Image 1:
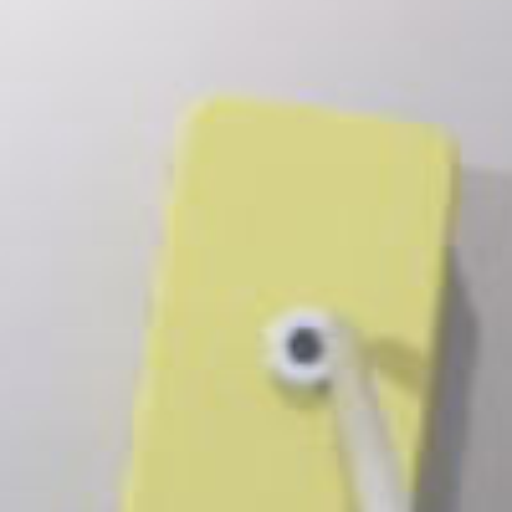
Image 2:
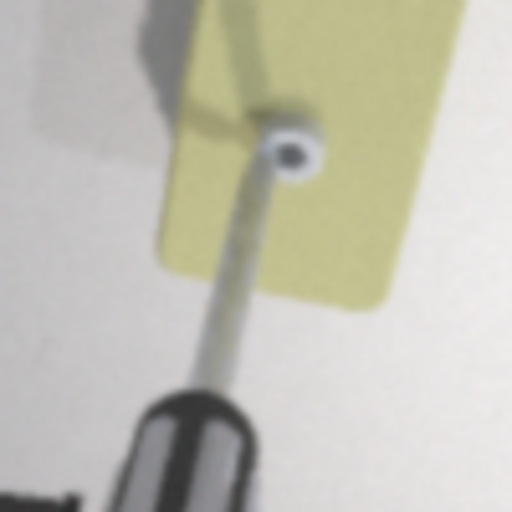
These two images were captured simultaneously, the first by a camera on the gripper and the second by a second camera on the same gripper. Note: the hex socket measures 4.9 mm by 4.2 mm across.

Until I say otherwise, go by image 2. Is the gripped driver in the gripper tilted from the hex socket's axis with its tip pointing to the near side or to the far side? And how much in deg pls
Far side, 20°
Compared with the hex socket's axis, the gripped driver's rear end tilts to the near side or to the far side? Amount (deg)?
Near side, 20°
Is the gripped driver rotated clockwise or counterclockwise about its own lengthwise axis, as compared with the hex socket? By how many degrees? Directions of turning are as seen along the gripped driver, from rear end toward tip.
Hard to tell from this view: somewhere between 12° clockwise and 19° counterclockwise. I'd look again from closer, or from another side.
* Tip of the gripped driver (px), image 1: (338, 337)
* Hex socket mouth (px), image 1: (306, 346)
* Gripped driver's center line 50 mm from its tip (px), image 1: (374, 474)
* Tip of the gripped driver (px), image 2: (260, 167)
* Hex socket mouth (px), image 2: (289, 156)
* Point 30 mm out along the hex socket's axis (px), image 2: (261, 306)
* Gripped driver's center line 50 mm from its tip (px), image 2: (228, 305)
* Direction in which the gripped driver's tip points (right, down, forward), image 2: [0.12, -0.27, 0.96]
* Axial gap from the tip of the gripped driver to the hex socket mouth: 1.8 mm
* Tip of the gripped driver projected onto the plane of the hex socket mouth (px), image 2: (262, 159)
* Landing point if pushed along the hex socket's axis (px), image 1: (337, 338)
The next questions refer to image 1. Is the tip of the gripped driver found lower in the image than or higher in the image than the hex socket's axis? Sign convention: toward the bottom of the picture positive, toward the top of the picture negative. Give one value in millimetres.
-1.0
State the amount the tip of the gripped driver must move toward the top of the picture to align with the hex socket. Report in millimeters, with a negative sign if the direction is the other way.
-1.0
